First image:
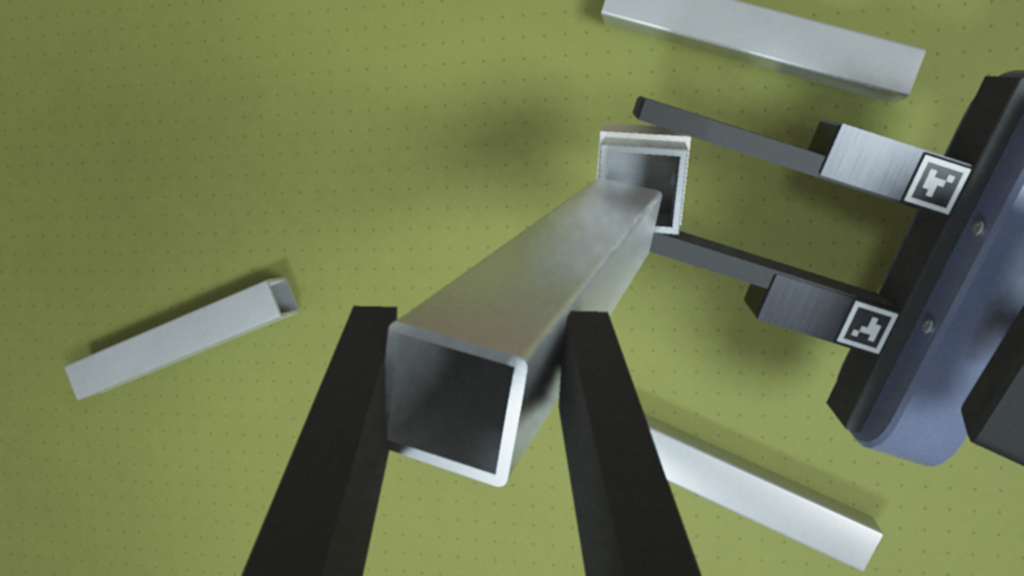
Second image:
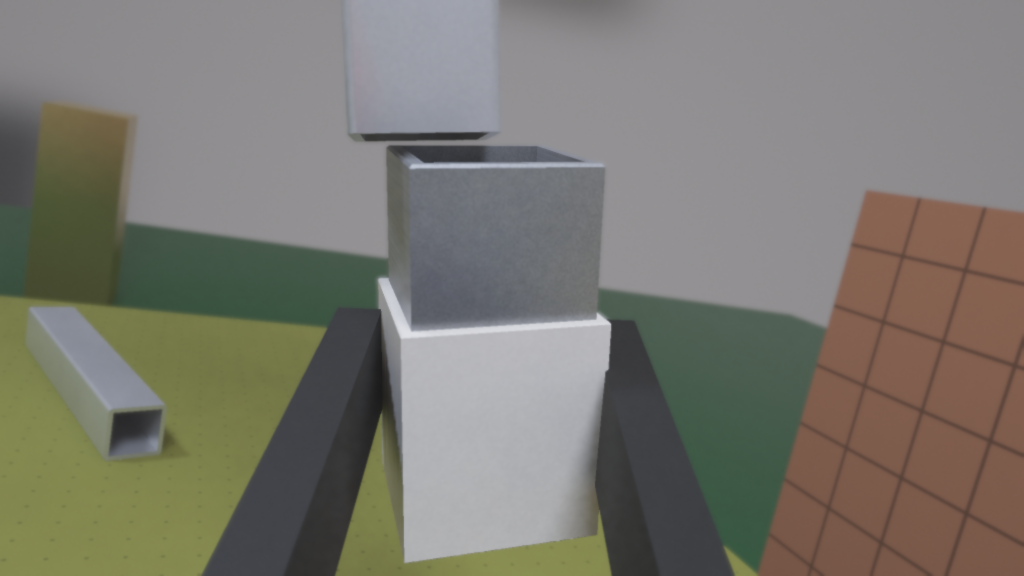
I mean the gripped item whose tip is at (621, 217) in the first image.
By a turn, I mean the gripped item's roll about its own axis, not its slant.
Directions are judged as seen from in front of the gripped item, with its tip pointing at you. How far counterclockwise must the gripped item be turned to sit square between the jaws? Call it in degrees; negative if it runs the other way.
-7

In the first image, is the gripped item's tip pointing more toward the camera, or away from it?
away
